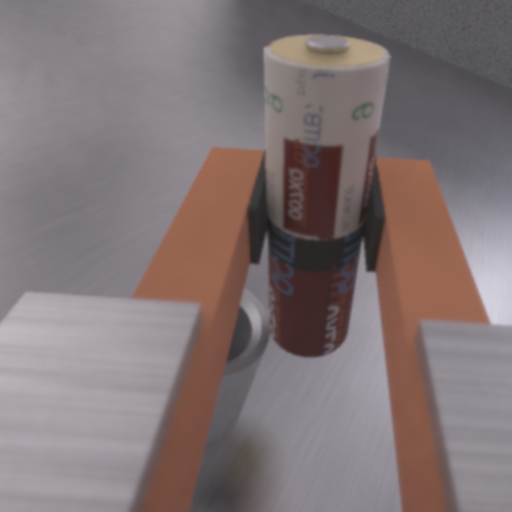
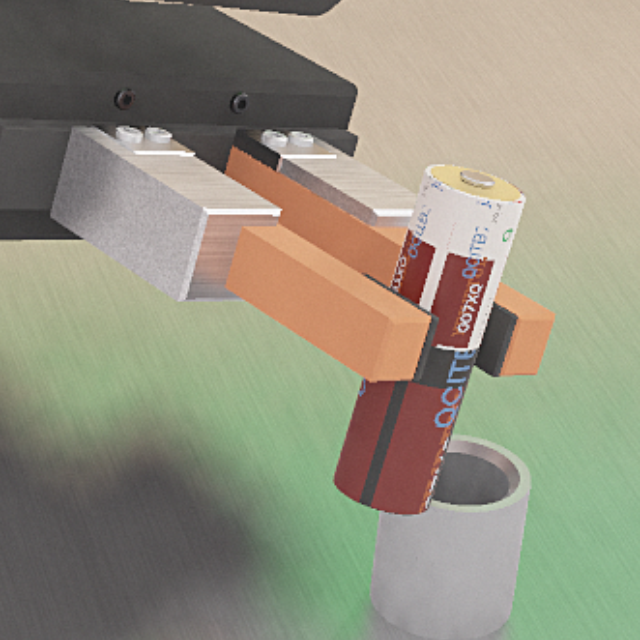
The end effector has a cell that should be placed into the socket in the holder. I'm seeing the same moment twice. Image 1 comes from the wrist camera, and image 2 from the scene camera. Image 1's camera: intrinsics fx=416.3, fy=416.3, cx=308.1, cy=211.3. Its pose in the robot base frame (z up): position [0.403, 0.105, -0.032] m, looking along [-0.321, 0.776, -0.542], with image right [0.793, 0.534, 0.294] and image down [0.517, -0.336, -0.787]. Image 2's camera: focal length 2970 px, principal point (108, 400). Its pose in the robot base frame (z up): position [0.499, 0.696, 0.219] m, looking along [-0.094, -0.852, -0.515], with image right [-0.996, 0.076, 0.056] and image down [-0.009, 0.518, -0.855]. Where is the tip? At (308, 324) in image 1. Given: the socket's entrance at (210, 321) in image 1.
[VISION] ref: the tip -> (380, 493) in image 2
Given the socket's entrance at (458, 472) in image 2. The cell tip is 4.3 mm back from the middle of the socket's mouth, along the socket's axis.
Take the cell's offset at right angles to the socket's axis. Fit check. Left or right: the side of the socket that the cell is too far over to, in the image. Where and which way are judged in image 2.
Left
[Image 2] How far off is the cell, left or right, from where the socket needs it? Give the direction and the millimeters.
15.6 mm left
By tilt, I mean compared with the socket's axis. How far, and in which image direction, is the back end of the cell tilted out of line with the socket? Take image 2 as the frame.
9° to the right
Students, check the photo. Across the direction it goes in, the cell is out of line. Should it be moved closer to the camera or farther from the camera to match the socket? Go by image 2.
Farther
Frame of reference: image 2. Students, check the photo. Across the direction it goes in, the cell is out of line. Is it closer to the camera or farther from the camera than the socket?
Closer
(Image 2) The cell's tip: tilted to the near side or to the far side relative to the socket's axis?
near side
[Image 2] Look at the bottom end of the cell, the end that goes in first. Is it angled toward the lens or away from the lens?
toward
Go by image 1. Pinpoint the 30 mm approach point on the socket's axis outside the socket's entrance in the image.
(233, 232)
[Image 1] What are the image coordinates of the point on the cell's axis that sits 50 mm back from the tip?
(320, 155)
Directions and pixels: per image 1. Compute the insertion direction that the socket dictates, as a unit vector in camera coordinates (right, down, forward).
[-0.29, 0.79, 0.54]
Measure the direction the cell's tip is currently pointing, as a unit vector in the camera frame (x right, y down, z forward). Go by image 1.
[-0.04, 0.81, 0.58]
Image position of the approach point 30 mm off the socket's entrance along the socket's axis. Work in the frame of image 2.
(474, 351)
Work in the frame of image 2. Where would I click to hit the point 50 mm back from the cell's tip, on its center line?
(447, 273)
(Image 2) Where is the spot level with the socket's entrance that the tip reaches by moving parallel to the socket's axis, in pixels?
(378, 510)
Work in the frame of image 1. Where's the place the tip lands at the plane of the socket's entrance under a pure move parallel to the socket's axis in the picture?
(304, 334)
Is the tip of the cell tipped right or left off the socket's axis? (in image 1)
right
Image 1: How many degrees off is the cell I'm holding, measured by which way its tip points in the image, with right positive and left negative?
14°
